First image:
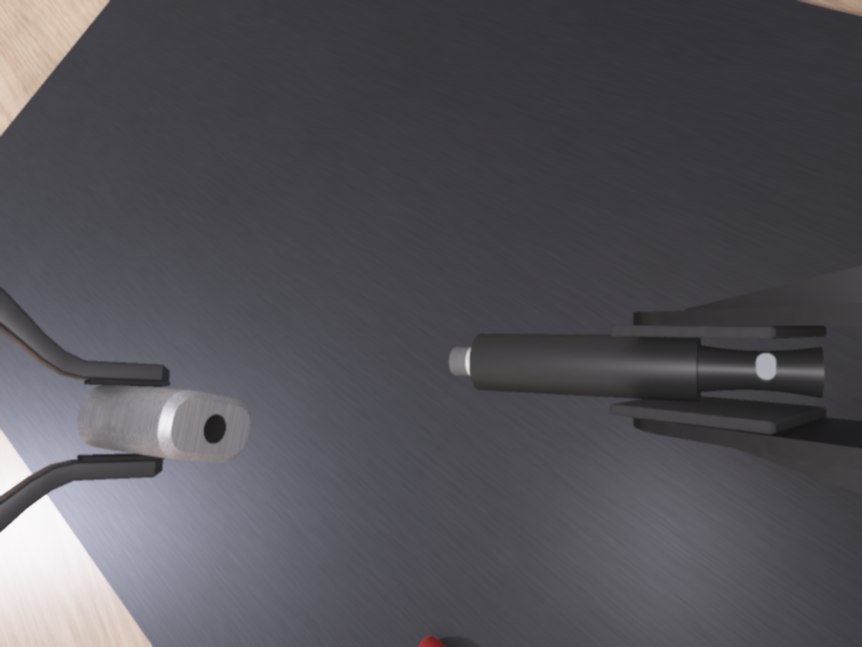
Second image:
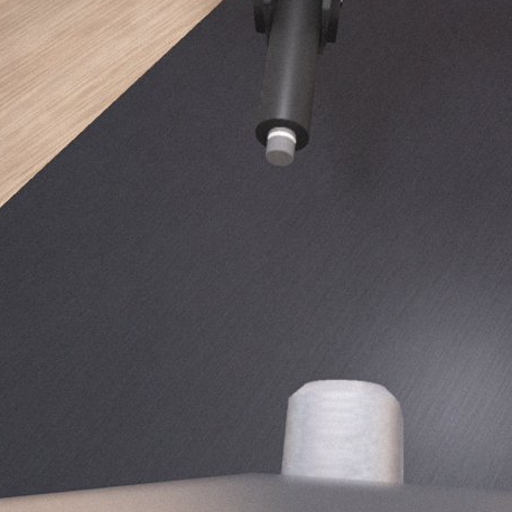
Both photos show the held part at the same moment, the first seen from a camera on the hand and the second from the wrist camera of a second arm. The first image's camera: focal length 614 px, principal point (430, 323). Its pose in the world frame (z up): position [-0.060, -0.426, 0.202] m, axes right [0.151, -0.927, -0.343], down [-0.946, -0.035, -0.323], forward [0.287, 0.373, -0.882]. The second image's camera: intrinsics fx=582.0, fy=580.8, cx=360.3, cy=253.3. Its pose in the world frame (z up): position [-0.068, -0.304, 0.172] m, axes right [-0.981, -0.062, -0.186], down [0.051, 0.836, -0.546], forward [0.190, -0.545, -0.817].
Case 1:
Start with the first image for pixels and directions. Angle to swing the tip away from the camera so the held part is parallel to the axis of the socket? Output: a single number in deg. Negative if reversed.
0
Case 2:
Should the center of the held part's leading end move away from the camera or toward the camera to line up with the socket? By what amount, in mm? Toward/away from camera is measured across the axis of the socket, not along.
12.3 mm toward
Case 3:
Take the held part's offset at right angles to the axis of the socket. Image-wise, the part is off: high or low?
High
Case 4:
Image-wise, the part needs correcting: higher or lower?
Lower
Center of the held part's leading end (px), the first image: (454, 360)
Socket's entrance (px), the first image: (215, 429)
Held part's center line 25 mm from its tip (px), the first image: (576, 364)
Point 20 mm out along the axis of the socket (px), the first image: (284, 436)
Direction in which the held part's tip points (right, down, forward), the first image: [-0.89, 0.00, 0.47]
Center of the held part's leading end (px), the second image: (279, 158)
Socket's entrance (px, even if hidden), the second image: (352, 401)
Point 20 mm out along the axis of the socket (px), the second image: (358, 276)
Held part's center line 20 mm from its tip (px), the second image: (288, 84)
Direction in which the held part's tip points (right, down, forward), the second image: [-0.04, 0.89, -0.45]
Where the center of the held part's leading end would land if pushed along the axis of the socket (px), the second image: (246, 414)
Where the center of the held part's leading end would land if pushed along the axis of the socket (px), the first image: (262, 354)
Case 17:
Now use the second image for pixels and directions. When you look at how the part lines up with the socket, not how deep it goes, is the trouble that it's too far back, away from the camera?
Yes
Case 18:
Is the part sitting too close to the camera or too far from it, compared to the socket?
Too far
